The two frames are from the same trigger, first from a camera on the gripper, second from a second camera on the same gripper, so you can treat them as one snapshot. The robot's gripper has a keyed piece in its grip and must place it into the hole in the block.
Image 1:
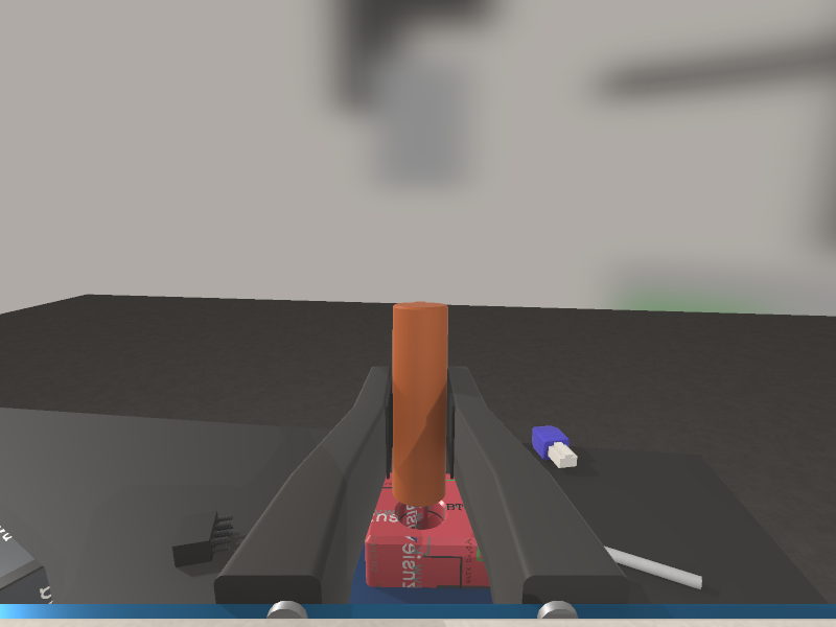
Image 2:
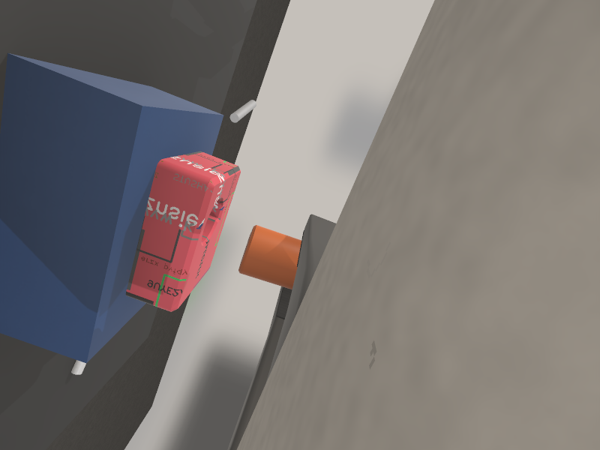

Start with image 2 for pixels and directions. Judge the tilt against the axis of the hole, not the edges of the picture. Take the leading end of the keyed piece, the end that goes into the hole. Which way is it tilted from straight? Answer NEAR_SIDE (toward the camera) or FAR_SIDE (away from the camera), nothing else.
NEAR_SIDE
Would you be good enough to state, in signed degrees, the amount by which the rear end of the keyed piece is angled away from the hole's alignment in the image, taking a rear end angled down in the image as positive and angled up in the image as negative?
-2°
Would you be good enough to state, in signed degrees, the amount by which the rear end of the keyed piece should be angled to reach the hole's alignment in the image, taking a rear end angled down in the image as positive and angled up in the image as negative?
+2°
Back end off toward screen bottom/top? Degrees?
Toward screen top, 2°
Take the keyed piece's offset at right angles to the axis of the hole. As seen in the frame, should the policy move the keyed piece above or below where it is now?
Above
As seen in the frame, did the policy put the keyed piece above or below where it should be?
Below
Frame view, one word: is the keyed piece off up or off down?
down
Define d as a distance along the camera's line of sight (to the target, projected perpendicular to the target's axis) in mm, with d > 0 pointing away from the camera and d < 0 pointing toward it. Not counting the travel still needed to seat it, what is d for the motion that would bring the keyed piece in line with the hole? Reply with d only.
12.3
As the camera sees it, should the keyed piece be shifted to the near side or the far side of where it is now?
the far side
